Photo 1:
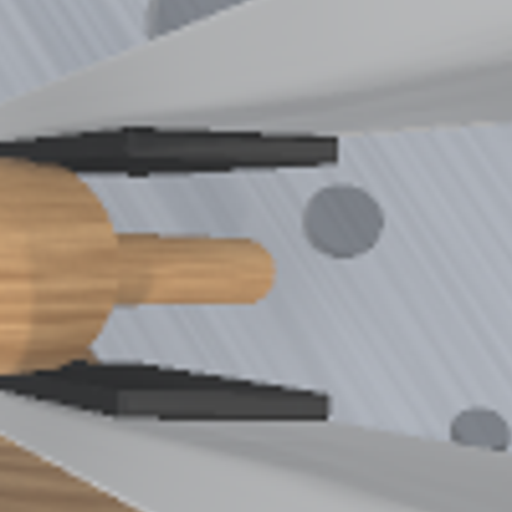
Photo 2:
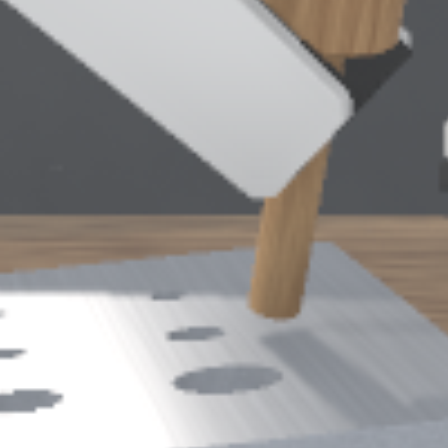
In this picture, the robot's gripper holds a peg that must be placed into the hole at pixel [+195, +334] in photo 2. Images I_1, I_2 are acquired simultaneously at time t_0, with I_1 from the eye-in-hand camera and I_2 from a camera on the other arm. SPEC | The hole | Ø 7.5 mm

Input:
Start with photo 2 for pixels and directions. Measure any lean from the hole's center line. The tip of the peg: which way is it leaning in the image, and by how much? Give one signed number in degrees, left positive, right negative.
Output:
12°

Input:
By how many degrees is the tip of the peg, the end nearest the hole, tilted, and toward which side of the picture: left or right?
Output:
12° to the left

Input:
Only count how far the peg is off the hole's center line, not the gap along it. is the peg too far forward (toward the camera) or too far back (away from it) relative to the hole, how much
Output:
too far back, 1 mm

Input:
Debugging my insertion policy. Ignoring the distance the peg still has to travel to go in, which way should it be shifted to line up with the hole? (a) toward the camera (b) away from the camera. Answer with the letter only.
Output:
a

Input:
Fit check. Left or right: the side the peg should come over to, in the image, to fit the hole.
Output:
Left

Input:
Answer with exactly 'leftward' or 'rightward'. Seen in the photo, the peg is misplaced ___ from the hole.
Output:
rightward

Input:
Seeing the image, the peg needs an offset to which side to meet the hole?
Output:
The left

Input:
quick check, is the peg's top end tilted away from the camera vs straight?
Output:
no
